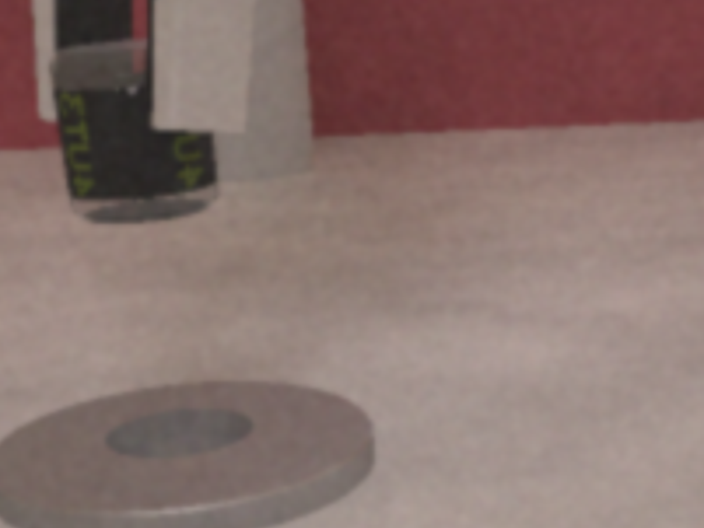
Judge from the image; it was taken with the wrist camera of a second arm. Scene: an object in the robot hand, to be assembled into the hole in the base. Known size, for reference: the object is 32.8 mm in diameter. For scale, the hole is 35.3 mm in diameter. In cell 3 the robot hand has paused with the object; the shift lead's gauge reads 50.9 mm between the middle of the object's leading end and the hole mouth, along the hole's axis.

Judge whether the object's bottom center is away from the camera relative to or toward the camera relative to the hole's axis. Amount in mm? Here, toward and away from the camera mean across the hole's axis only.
Can't tell exactly from this view: somewhere between 2.0 mm toward and 10.0 mm away. A closer look or another angle would help.
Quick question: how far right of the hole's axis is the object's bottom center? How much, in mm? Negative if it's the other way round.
-0.9
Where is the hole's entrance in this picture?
[179, 432]
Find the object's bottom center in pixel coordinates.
[146, 210]
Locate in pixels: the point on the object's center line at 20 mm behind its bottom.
[134, 115]
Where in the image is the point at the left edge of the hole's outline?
[105, 440]
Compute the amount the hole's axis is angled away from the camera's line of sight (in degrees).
71.9 degrees
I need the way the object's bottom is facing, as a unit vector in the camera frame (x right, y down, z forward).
[0.08, 0.89, 0.45]
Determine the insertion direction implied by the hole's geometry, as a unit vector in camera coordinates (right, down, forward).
[0.08, 0.89, 0.45]
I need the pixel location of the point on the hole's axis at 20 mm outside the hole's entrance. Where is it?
[168, 349]
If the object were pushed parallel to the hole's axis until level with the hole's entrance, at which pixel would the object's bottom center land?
[175, 430]
